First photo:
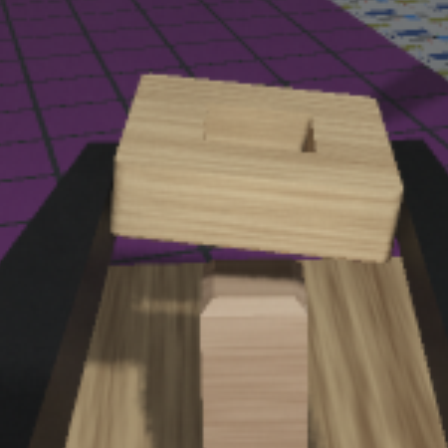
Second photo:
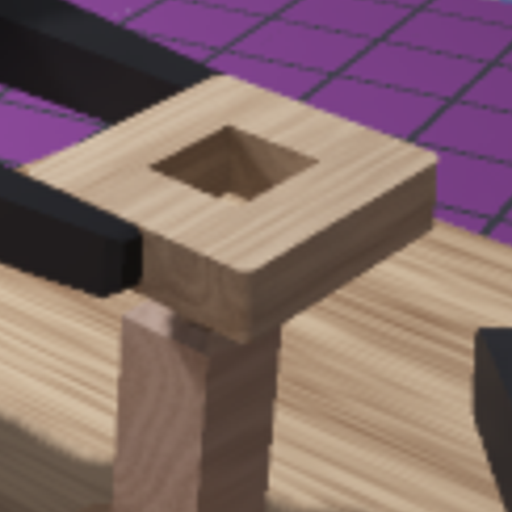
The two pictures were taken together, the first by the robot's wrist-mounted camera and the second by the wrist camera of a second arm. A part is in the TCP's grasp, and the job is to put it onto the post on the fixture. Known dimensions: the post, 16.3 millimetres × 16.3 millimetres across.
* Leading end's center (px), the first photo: (251, 192)
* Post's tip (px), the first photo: (253, 277)
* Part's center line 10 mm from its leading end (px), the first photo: (258, 133)
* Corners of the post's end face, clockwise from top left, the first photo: (214, 259), (290, 258), (294, 296), (213, 297)
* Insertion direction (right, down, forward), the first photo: [0.02, 0.94, 0.33]
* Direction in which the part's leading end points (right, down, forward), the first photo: [-0.11, 0.94, 0.32]
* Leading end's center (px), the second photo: (233, 234)
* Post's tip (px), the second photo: (203, 304)
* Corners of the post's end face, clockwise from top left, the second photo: (142, 303), (199, 277), (264, 306), (207, 333)
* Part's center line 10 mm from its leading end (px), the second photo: (233, 171)
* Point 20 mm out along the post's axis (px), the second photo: (212, 176)
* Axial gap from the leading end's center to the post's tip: 13 mm
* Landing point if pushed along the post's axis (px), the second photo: (227, 315)
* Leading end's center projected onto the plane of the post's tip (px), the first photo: (252, 263)

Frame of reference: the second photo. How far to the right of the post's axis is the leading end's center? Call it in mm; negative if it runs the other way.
4

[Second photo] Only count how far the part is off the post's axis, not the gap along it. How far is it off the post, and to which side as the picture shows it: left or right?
4 mm to the right

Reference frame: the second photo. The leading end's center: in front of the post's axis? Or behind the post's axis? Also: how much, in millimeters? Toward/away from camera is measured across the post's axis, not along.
In front, 3 mm

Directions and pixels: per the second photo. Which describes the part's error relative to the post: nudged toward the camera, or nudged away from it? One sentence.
It's nudged toward the camera.

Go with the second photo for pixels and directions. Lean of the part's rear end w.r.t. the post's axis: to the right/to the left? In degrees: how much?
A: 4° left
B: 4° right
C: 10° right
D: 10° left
A

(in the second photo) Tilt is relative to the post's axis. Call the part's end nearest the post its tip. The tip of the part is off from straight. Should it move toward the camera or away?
toward

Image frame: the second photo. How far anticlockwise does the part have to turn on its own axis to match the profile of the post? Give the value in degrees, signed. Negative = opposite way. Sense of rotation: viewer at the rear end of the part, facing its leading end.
1
